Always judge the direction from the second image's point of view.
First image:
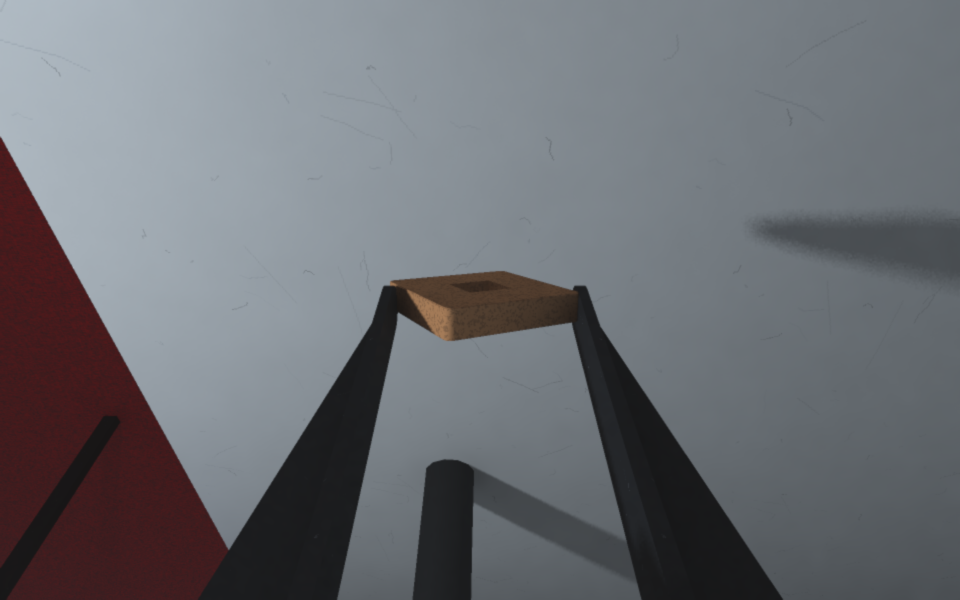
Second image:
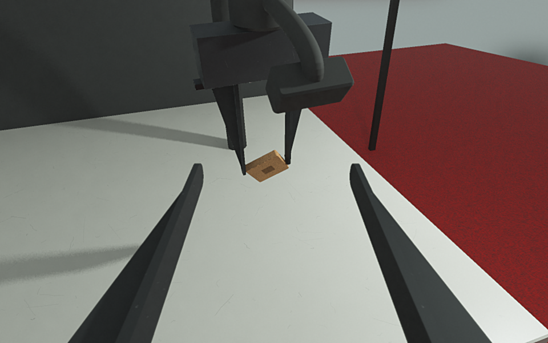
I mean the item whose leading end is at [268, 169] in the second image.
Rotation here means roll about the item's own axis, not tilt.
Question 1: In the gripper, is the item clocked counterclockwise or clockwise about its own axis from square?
counterclockwise
